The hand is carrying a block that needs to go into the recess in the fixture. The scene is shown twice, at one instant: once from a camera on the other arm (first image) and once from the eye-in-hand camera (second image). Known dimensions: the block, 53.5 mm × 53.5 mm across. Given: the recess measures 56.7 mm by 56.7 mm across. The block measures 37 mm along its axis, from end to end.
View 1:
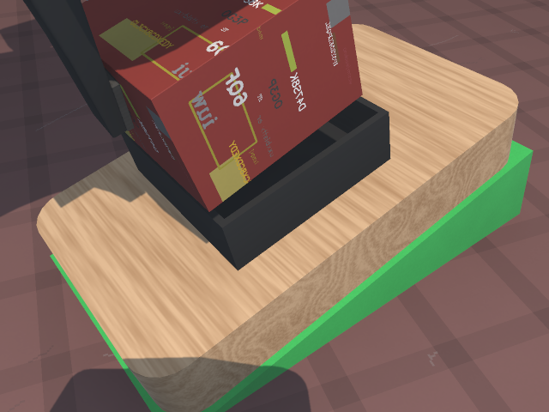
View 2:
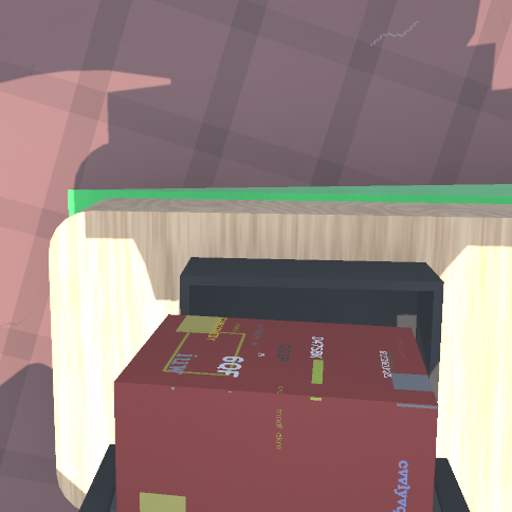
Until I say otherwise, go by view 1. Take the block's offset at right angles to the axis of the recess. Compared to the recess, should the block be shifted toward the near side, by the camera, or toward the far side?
Toward the far side, 5.4 mm.

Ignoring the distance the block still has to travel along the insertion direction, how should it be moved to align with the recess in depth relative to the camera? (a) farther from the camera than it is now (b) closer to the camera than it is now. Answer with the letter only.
a

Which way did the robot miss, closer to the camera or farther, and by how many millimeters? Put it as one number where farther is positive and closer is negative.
-5.4 mm

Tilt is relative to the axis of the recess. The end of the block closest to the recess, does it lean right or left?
It leans right.

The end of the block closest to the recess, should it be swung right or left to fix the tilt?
It should be swung left.

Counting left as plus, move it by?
-3.4 mm

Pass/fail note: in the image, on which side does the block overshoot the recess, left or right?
Left

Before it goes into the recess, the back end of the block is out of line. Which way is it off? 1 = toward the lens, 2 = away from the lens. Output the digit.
1

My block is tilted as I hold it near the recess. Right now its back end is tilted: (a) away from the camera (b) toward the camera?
b

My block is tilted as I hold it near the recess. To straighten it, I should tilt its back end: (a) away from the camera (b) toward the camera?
a
